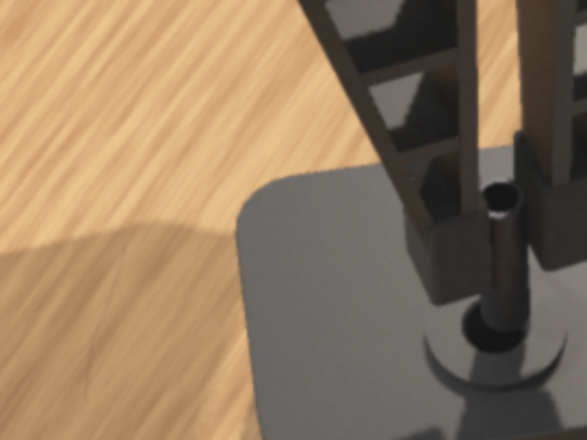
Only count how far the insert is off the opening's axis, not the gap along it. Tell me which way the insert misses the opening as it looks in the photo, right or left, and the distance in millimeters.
Right, 1 millimeter

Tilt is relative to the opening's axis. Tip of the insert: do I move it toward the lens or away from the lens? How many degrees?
Away from the lens, 2.7°

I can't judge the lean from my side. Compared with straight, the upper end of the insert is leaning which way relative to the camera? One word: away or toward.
away
